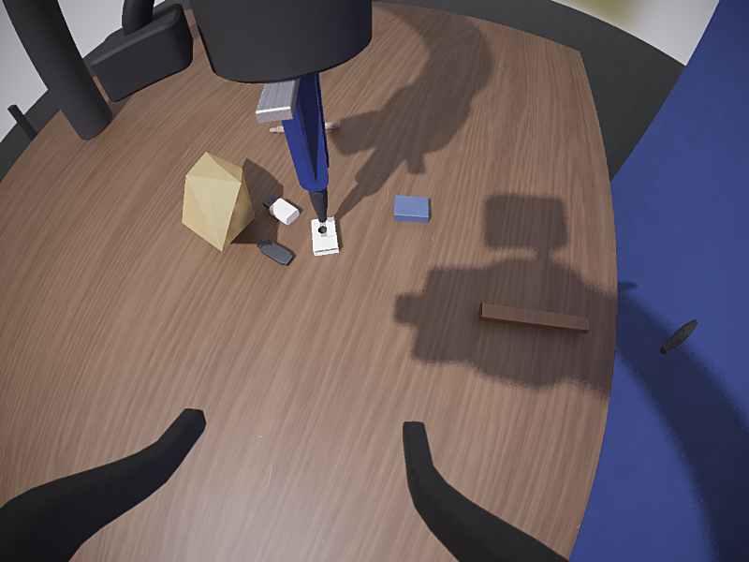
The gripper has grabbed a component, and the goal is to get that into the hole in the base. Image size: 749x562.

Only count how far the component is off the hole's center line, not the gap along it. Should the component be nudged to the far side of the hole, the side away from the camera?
No

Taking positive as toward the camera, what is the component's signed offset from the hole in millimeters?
-2 mm
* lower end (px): (322, 219)
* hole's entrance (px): (322, 229)
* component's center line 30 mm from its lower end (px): (318, 196)
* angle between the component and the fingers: 2.5°
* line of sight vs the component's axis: 35.4°
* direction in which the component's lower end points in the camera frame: [-0.03, 0.41, 0.91]
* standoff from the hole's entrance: 11 mm
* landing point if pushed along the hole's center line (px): (324, 226)
